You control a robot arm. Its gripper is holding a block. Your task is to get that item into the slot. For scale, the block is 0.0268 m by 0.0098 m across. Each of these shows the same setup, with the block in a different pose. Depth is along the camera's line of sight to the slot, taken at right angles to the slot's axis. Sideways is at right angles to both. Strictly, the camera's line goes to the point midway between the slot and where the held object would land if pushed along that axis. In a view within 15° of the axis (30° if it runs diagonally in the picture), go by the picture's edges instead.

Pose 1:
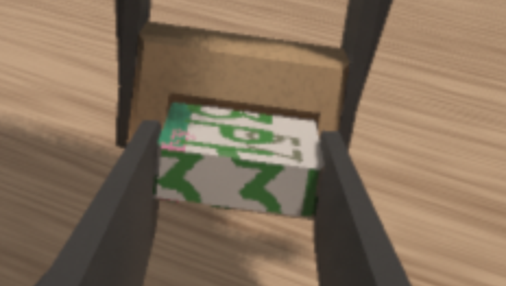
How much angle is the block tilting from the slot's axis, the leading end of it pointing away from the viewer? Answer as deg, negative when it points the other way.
0

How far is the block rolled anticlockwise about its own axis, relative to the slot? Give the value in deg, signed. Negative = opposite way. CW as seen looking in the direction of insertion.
0

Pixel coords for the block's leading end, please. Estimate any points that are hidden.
(240, 136)

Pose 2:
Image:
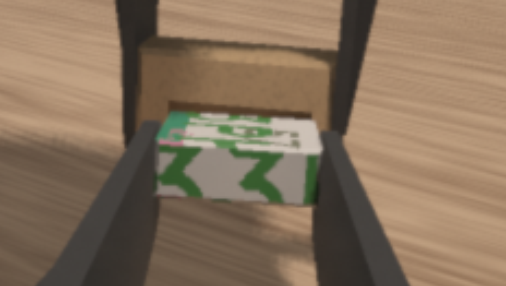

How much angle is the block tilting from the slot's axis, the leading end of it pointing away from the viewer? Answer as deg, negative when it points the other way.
+6

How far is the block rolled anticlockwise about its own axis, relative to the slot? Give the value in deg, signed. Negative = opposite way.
0

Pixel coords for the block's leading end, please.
(241, 141)

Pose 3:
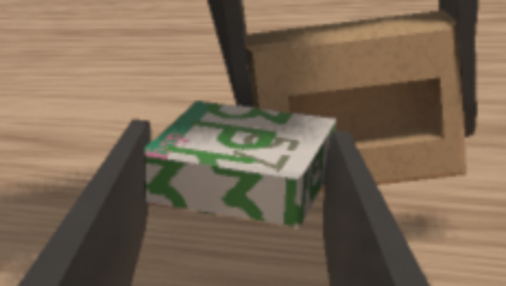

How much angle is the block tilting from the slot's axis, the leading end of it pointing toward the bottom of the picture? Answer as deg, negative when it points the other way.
-5

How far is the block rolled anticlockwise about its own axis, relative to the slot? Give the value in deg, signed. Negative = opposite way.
-11

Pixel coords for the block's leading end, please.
(265, 133)

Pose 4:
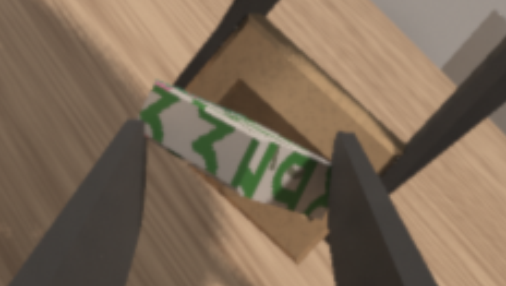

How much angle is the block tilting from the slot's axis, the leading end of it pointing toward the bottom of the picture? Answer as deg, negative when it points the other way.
+18

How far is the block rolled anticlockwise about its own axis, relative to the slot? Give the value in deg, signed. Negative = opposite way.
+18

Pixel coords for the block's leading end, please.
(282, 166)

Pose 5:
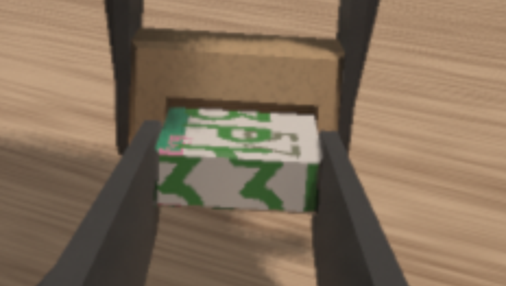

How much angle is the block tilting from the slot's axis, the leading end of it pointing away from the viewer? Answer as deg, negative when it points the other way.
0

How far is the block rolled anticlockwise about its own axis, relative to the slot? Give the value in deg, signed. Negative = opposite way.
0

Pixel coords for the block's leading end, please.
(240, 136)

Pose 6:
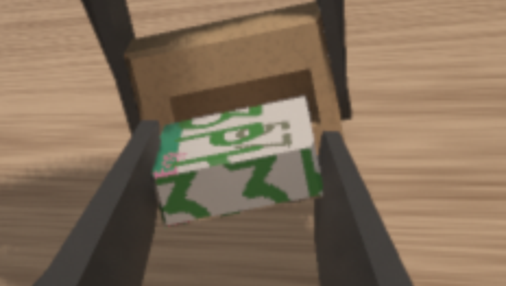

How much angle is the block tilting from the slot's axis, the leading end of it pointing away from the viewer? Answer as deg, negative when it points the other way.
0

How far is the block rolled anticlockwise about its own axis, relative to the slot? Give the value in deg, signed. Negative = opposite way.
0

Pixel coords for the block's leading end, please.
(239, 134)

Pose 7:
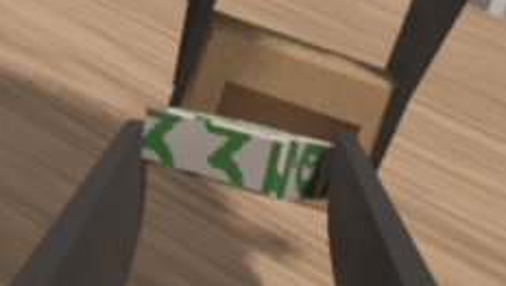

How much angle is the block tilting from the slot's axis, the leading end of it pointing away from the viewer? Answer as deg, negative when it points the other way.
+22

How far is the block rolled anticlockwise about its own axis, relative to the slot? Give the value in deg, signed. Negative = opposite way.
+9

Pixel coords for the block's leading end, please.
(275, 156)

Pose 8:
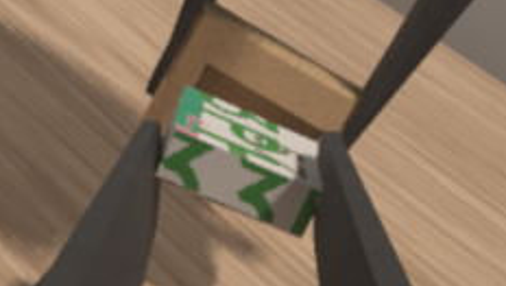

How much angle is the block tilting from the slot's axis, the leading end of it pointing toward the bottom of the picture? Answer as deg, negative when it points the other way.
-4

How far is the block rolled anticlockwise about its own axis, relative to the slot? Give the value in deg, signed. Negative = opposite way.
+5

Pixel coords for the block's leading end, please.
(241, 136)
